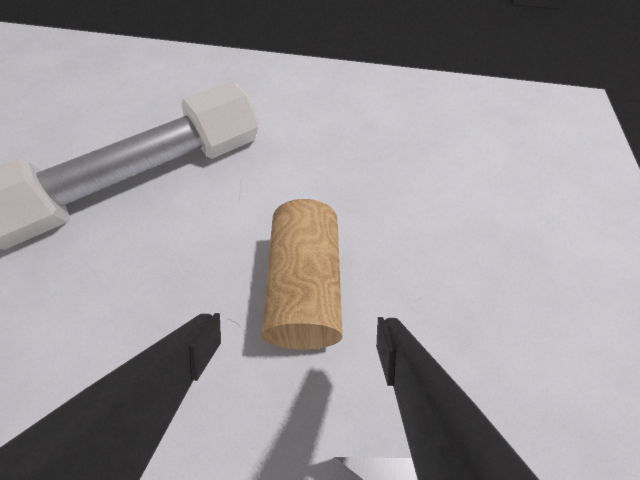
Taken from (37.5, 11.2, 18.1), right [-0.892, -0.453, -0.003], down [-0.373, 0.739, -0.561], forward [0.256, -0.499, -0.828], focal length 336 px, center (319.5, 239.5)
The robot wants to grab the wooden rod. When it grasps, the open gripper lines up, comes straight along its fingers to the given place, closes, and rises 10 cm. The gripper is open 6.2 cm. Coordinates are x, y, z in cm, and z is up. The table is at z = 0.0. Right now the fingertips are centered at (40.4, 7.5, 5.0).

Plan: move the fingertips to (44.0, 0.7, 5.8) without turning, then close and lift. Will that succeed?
No.
